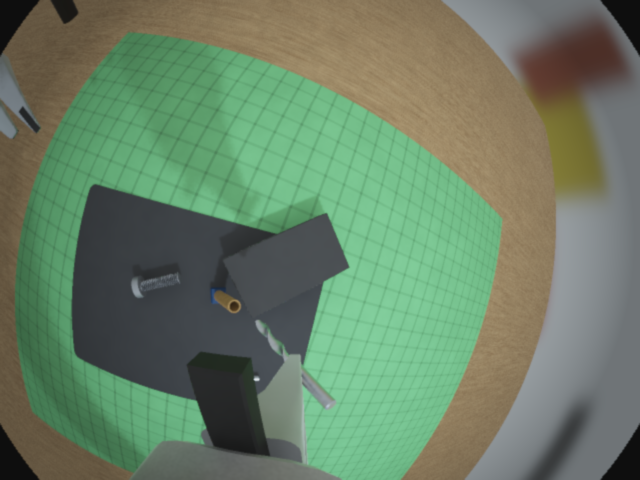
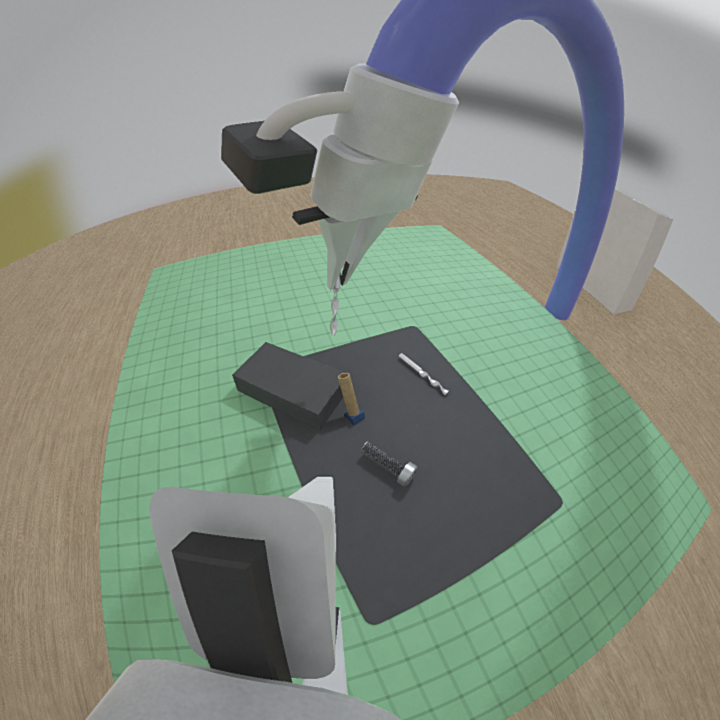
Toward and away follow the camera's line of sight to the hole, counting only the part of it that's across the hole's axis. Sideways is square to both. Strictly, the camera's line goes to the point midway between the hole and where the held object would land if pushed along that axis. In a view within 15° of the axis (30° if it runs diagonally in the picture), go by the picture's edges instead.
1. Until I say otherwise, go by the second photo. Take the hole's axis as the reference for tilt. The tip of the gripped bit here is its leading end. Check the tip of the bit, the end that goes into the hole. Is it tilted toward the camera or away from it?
Toward the camera
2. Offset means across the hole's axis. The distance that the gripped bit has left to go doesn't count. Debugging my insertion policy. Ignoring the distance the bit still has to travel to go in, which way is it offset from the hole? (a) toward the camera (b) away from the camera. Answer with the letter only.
b
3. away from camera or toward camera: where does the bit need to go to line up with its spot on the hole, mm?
toward camera, 3.4 mm
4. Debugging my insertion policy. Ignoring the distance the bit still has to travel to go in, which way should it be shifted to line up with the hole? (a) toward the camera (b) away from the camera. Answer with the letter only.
a
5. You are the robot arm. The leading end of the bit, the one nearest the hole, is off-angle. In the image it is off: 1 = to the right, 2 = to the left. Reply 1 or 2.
2
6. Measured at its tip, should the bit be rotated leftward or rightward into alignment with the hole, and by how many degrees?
Rightward, 18°
